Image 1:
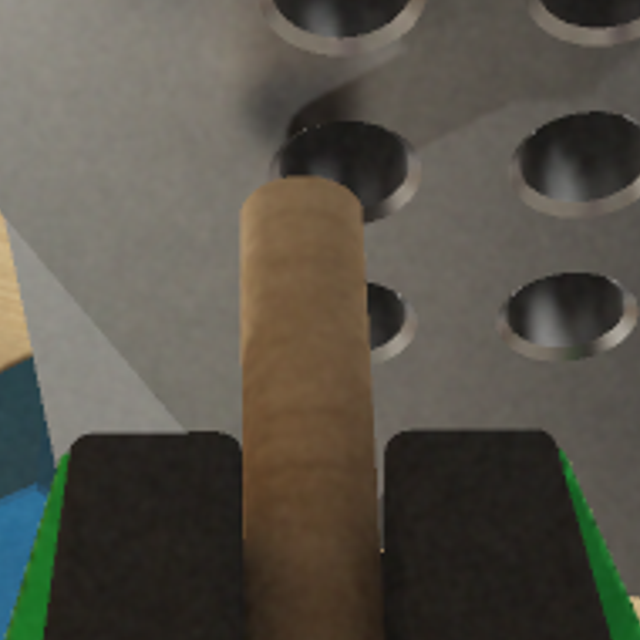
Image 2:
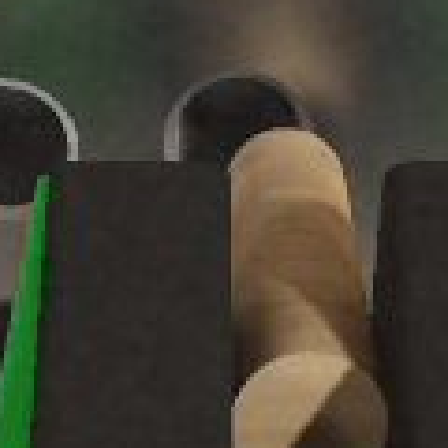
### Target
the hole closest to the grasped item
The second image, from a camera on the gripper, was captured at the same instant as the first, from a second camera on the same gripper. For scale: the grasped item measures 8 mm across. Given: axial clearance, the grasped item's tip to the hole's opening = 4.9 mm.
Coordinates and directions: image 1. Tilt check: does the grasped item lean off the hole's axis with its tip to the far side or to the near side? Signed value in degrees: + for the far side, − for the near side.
-3
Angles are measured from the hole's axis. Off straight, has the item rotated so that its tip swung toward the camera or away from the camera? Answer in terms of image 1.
Toward the camera
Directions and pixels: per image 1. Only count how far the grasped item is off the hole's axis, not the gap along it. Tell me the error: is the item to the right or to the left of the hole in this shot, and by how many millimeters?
To the left, 3.0 millimeters
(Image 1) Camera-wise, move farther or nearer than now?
Farther
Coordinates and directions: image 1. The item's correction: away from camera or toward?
Away from the camera.
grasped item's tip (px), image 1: (301, 215)
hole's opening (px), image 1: (344, 175)
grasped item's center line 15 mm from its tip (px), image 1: (307, 405)
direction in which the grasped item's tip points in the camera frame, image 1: [-0.02, -0.80, 0.60]
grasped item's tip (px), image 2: (285, 185)
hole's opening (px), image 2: (238, 142)
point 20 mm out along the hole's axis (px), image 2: (242, 252)
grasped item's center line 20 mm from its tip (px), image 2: (295, 288)
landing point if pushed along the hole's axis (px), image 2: (283, 160)
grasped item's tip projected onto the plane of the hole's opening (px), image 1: (299, 161)
